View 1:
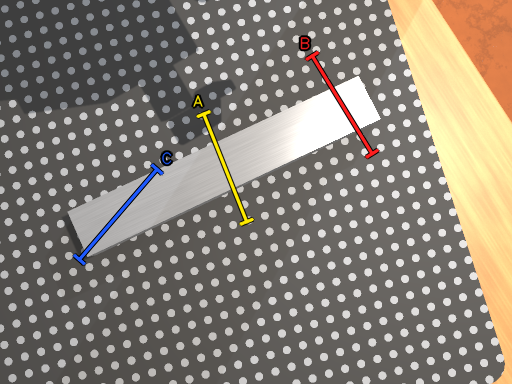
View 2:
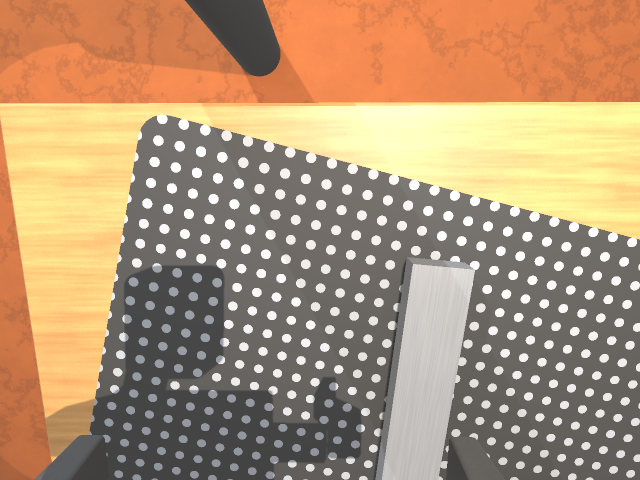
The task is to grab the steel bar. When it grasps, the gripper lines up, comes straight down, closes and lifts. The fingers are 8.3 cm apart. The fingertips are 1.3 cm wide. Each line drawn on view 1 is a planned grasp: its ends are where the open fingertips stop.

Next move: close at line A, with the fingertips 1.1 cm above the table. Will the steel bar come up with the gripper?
Yes
